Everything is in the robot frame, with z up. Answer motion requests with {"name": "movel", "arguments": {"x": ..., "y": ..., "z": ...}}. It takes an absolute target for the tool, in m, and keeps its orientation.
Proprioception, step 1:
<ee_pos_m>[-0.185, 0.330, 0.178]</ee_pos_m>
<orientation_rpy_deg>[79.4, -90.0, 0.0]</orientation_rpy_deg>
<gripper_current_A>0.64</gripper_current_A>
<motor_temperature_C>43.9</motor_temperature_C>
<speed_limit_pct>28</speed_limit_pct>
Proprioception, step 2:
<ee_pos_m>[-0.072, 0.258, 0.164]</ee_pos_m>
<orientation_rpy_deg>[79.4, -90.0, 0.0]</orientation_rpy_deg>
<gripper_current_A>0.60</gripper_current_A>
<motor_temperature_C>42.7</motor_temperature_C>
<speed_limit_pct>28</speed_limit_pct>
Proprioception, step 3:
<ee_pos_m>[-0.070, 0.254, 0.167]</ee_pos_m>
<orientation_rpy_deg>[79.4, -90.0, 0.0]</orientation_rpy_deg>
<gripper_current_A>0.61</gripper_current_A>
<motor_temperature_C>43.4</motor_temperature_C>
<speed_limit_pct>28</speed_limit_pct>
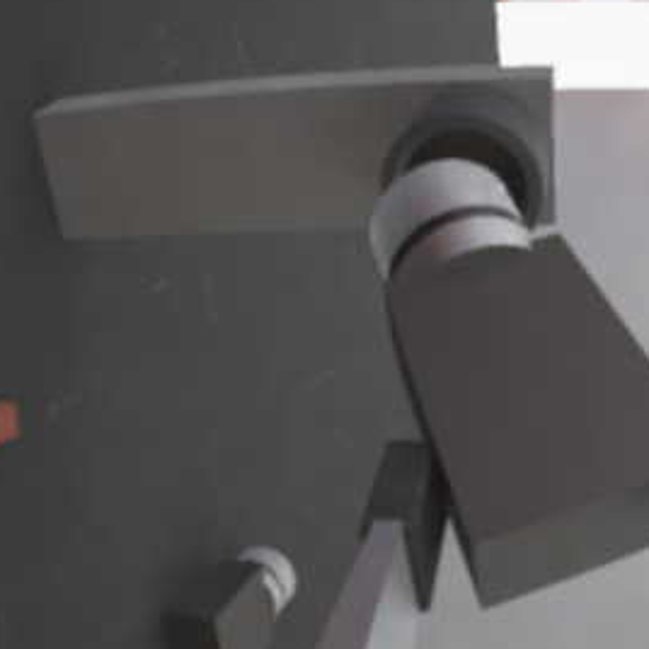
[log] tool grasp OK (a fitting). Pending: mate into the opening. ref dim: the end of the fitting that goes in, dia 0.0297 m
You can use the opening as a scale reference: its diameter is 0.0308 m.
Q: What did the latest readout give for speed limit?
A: 28%
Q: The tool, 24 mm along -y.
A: {"name": "movel", "arguments": {"x": -0.070, "y": 0.230, "z": 0.167}}
